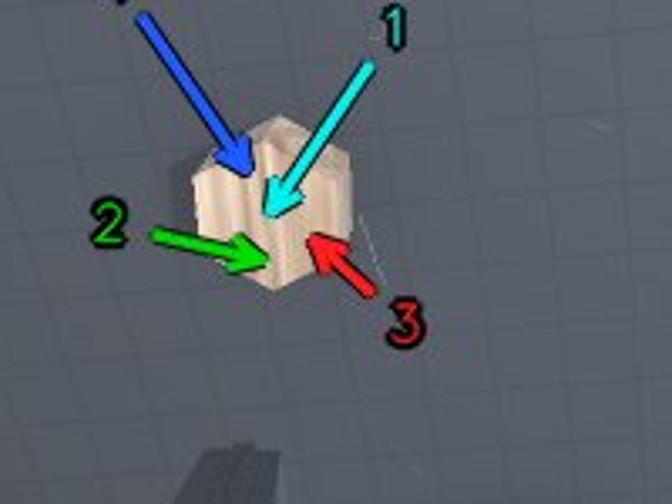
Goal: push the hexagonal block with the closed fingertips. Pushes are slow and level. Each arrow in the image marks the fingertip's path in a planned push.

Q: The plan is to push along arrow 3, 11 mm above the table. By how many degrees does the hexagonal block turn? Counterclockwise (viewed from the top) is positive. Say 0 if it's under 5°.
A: 0
